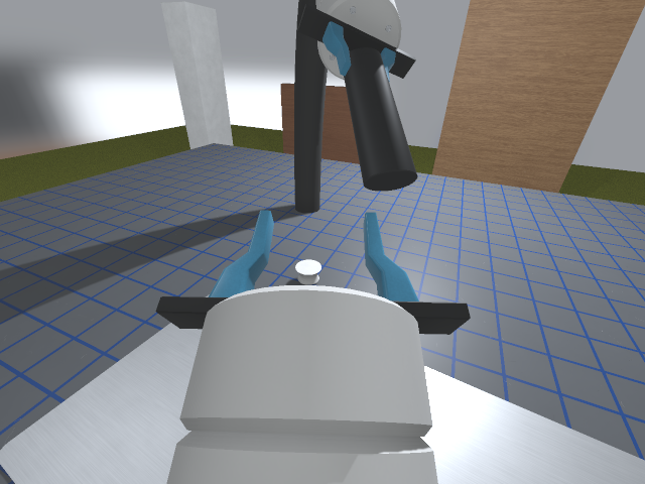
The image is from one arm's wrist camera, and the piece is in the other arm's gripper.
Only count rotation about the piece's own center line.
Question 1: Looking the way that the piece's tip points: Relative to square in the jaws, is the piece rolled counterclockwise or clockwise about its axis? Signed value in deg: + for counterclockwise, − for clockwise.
-29
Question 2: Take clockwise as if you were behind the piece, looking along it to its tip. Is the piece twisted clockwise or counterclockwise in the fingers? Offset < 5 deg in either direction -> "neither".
Clockwise
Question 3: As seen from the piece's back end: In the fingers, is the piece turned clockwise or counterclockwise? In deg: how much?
Clockwise, 29 deg
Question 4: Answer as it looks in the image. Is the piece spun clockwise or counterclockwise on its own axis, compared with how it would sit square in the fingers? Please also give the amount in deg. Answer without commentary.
Counterclockwise, 29 deg
